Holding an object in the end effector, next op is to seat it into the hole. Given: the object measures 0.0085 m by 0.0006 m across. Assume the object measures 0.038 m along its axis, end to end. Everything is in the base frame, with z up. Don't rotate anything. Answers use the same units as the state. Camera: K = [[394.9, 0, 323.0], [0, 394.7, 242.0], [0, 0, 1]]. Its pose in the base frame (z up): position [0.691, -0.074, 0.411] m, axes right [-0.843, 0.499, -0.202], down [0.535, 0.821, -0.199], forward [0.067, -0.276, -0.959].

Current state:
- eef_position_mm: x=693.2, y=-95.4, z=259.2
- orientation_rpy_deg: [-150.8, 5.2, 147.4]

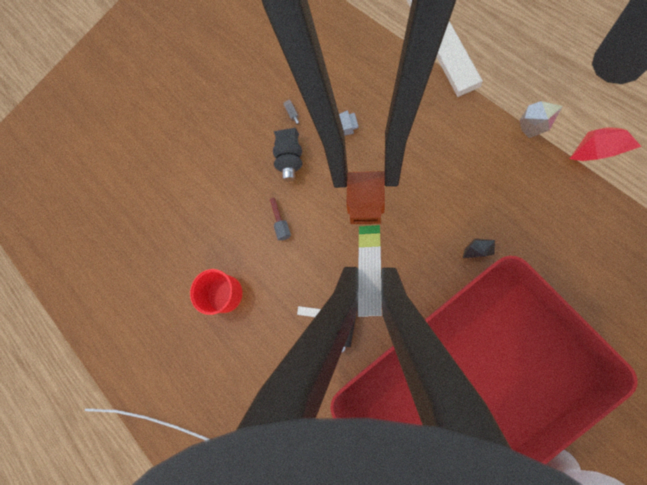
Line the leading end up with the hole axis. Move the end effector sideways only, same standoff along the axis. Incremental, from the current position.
x=1.4, y=-0.9, z=0.2
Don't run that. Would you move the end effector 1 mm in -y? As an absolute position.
x=693.2, y=-96.4, z=259.2
